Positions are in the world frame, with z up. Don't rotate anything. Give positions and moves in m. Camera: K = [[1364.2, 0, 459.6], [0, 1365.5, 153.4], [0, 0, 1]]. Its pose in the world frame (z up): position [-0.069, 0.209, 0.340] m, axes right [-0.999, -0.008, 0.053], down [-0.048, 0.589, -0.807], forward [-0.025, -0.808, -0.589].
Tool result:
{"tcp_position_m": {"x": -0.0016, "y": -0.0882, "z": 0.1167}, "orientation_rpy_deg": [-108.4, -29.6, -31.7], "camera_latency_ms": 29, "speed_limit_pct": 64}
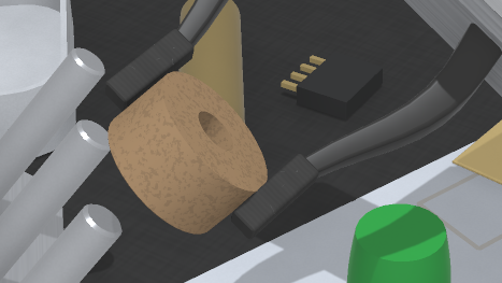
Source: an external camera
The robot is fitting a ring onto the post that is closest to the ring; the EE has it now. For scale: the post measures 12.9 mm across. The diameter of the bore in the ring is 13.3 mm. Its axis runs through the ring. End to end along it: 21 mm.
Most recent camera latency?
29 ms
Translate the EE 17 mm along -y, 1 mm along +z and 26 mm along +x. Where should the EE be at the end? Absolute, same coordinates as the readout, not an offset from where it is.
{"x": 0.0244, "y": -0.1052, "z": 0.1177}
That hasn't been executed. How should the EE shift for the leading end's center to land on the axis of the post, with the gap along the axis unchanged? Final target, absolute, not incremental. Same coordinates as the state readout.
{"x": 0.0016, "y": -0.0902, "z": 0.1188}
